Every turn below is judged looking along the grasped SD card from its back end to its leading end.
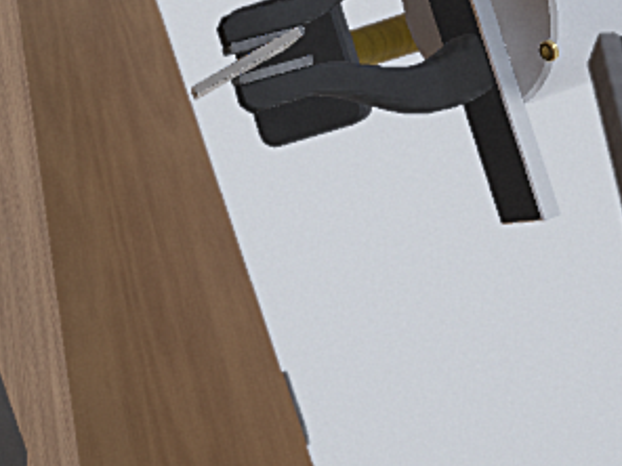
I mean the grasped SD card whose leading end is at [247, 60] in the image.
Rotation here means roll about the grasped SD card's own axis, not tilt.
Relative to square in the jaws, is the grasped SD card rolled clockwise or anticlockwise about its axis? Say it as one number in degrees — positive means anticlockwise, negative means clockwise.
-13
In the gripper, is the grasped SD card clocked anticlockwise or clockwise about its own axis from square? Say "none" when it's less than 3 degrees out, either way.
Clockwise
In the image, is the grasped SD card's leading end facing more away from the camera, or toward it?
Toward
